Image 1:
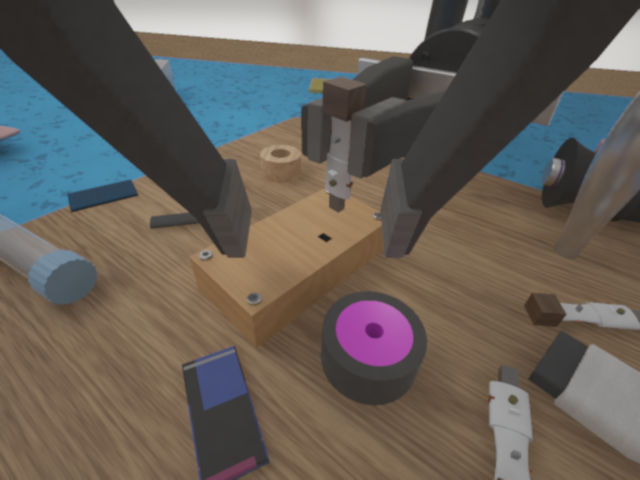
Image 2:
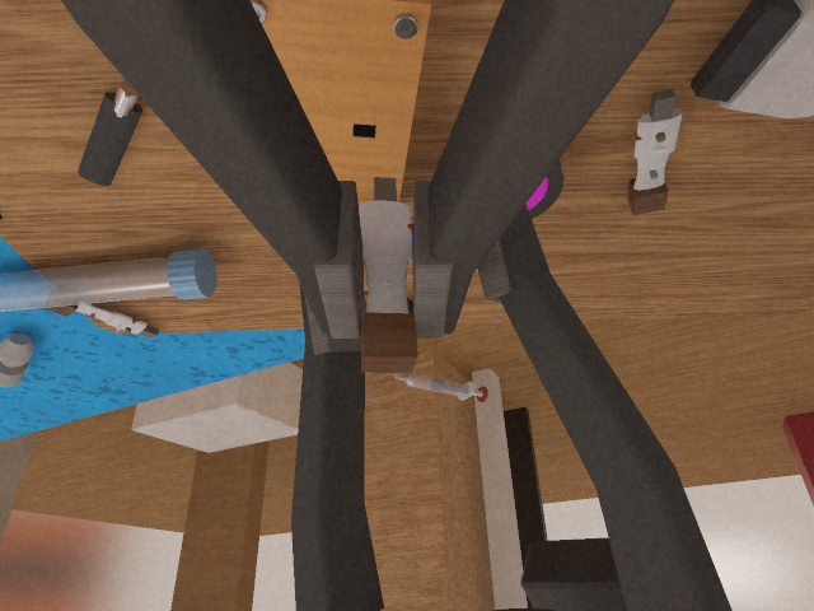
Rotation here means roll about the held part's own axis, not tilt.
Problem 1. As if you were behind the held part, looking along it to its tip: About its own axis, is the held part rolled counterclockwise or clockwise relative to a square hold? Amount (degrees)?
Clockwise, 7 degrees

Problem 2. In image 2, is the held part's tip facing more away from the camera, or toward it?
Away

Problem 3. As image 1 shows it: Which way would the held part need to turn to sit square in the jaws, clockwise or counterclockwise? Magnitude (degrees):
Counterclockwise, 7 degrees

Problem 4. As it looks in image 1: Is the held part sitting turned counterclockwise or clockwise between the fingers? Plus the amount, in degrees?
Clockwise, 7 degrees

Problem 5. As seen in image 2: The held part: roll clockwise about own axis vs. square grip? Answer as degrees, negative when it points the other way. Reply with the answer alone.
7
